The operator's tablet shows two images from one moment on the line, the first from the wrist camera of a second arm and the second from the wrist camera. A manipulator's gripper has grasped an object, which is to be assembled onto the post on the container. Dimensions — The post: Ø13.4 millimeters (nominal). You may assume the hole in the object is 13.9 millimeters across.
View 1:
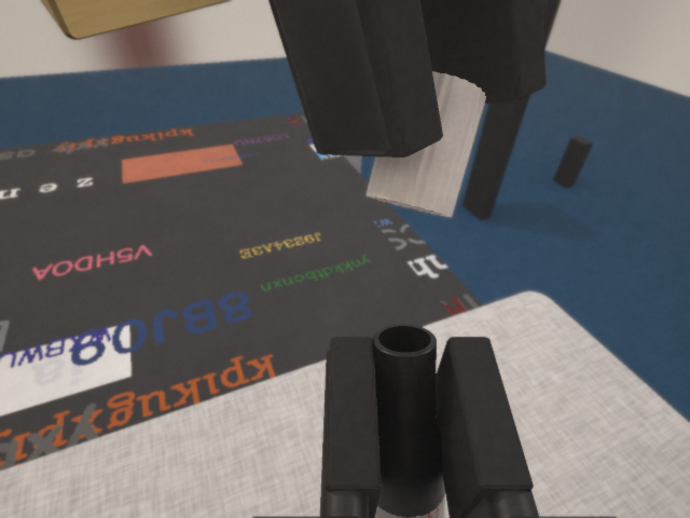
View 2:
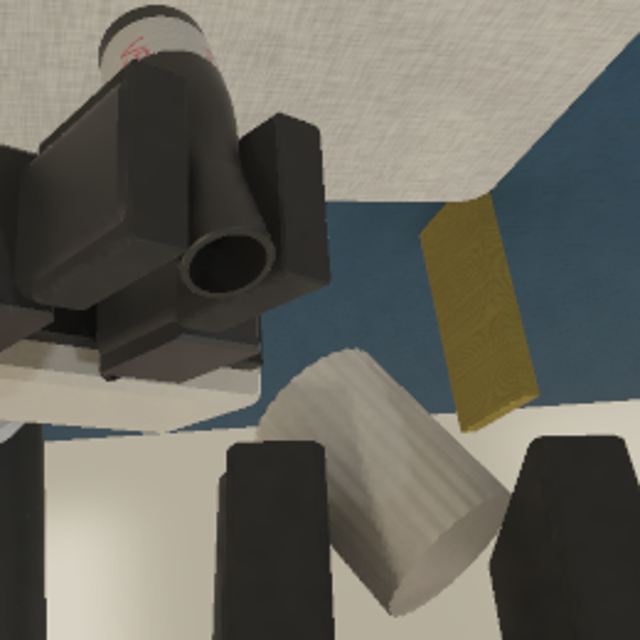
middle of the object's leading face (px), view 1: [408, 206]
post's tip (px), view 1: [404, 338]
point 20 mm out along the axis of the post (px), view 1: [404, 247]
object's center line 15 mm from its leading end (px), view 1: [428, 130]
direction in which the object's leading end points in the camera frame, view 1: [-0.25, 0.96, 0.13]
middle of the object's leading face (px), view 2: [314, 407]
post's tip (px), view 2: [228, 264]
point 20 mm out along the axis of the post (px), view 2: [268, 377]
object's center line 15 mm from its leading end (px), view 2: [401, 501]
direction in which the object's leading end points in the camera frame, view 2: [-0.61, -0.58, 0.53]
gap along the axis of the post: 27 mm
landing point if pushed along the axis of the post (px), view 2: [251, 246]
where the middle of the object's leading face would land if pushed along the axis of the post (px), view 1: [408, 329]

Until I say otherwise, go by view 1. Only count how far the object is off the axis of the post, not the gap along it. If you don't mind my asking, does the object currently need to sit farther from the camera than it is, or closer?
closer

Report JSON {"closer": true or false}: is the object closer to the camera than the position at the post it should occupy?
{"closer": false}

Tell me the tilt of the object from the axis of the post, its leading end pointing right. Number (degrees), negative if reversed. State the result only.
-15

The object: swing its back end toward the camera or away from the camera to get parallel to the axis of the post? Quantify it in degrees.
14 degrees toward

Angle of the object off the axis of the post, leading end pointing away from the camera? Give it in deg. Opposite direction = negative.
-14
